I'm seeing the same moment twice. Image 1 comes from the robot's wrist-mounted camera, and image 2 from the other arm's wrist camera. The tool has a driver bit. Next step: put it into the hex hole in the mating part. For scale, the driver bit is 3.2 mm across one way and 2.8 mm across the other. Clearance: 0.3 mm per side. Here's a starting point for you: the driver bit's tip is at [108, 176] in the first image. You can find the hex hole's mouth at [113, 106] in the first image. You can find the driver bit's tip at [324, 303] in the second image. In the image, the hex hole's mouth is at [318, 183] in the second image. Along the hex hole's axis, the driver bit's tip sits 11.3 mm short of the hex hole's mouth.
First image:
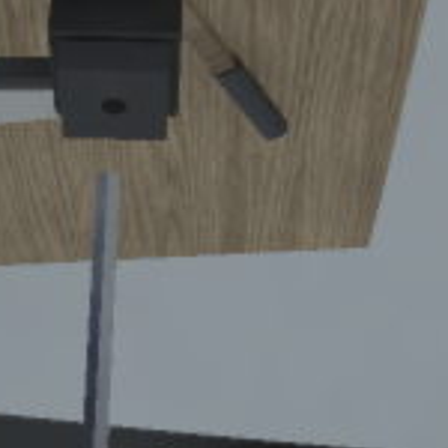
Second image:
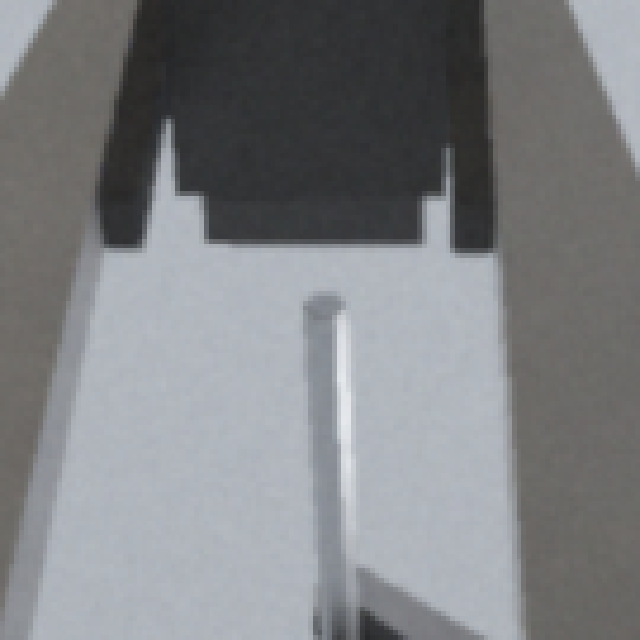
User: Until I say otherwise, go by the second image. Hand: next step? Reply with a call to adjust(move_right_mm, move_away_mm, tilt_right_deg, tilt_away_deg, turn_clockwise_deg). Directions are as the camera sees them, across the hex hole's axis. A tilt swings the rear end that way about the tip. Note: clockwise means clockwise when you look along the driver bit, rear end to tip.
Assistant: adjust(-0.2, 0.1, 0, 0, 0)
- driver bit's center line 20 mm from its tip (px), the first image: [101, 318]
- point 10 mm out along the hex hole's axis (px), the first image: [109, 169]
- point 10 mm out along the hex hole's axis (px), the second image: [321, 290]
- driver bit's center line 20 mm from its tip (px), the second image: [332, 487]
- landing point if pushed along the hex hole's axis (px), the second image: [320, 183]
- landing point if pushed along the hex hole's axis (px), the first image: [112, 105]
